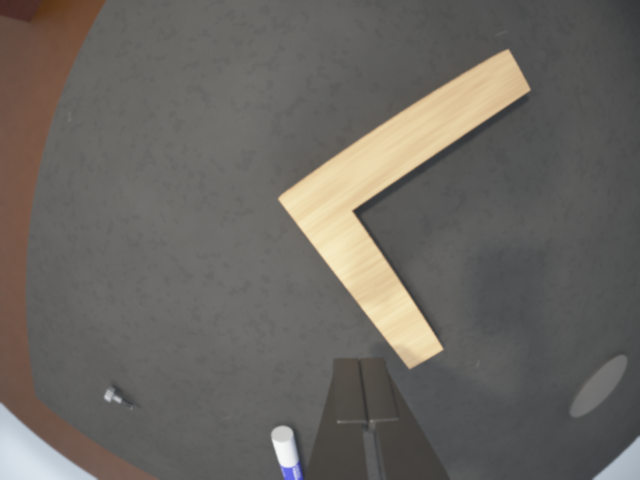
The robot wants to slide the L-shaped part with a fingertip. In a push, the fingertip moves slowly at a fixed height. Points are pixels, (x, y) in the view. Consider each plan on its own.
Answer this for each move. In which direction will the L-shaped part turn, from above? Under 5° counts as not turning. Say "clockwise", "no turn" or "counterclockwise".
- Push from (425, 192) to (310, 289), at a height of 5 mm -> no turn
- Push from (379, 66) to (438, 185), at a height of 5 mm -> clockwise
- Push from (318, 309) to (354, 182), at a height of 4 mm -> clockwise
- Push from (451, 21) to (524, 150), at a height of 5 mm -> clockwise
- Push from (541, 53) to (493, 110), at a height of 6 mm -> no turn
